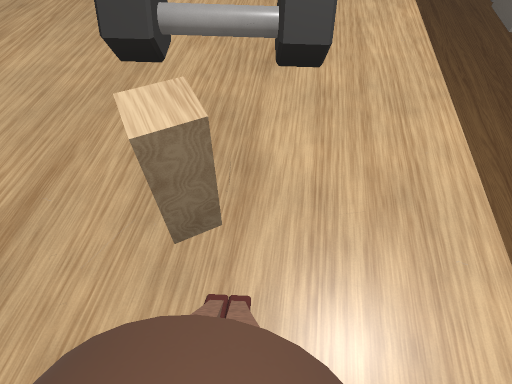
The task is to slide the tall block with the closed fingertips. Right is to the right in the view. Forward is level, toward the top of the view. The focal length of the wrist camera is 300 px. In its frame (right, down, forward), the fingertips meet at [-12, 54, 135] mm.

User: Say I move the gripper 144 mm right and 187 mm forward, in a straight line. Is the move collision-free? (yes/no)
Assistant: yes

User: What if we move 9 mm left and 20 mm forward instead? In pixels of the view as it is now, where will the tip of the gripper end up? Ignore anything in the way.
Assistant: [212, 268]
